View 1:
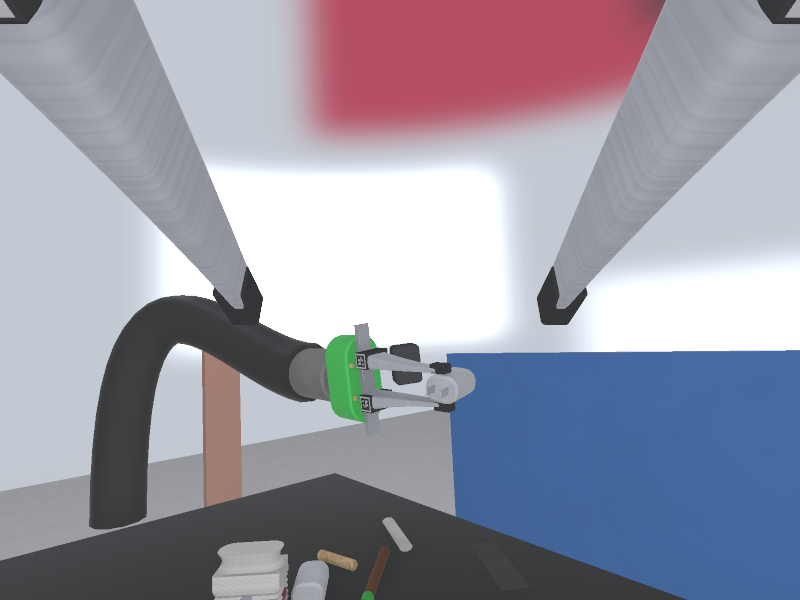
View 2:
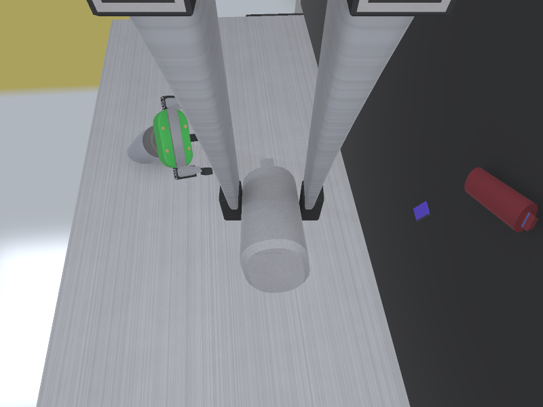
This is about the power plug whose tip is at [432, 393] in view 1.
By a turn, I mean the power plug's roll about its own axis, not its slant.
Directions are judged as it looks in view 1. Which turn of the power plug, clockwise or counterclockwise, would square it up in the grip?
counterclockwise

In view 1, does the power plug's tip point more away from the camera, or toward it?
toward

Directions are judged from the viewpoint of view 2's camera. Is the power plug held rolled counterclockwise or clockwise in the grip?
counterclockwise
